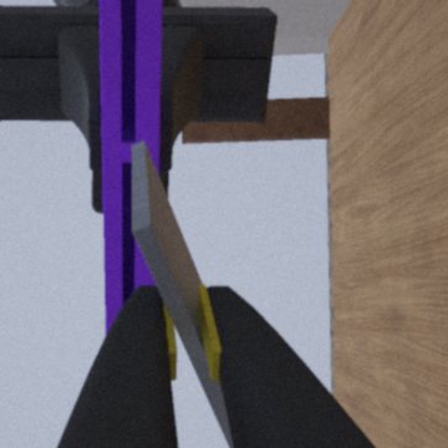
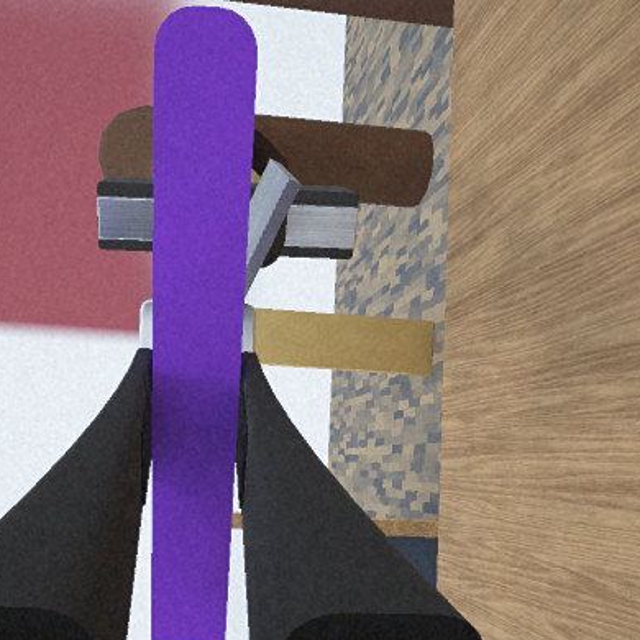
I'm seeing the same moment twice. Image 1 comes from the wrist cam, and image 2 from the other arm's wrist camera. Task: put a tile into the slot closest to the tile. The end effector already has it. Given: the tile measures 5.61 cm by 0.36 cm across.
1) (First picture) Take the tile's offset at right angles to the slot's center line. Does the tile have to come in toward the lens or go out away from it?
out
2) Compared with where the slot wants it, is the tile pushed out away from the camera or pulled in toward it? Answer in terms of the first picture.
Pulled in
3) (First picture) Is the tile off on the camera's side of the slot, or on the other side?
the camera's side
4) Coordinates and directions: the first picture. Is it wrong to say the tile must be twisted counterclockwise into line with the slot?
Yes
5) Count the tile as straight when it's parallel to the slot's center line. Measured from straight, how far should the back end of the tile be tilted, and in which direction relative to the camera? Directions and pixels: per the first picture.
2°, toward the camera
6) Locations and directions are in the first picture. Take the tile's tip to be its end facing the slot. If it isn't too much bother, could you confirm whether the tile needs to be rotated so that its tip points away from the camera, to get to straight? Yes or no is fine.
Yes
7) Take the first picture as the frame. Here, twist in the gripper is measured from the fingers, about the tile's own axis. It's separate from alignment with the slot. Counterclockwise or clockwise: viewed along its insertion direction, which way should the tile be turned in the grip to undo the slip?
It should be turned clockwise in the grip.
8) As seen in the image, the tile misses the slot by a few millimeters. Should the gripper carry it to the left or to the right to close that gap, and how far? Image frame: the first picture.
To the left, 14.6 mm
